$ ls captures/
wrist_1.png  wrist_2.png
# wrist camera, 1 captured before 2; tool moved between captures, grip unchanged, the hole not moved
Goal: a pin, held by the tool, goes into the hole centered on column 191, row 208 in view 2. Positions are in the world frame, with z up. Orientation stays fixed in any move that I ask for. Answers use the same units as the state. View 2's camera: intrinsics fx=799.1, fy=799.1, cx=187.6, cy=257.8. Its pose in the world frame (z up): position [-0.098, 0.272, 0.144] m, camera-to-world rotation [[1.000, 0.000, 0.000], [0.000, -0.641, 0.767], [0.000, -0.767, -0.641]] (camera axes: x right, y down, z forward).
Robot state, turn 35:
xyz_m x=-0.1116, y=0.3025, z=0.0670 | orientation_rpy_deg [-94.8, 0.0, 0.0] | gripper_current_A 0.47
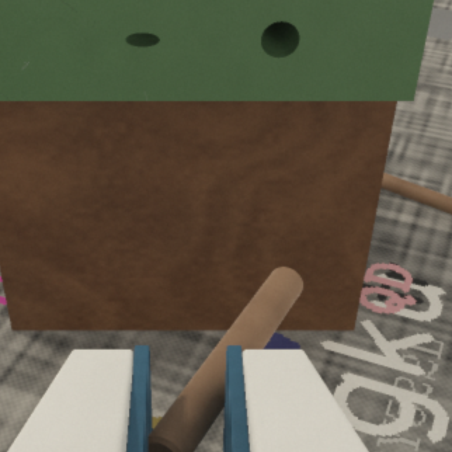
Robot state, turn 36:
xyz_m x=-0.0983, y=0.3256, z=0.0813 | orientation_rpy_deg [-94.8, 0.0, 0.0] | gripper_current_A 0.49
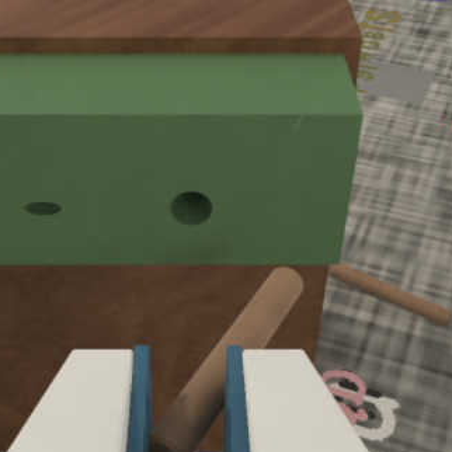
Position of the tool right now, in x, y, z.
x=-0.0983, y=0.3256, z=0.0813
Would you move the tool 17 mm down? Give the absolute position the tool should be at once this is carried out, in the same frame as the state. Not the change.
x=-0.0983, y=0.3256, z=0.0643
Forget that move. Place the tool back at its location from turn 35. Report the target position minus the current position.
x=-0.0133, y=-0.0231, z=-0.0143
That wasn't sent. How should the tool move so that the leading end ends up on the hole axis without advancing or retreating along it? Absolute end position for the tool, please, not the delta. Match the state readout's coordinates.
x=-0.1102, y=0.3256, z=0.0814
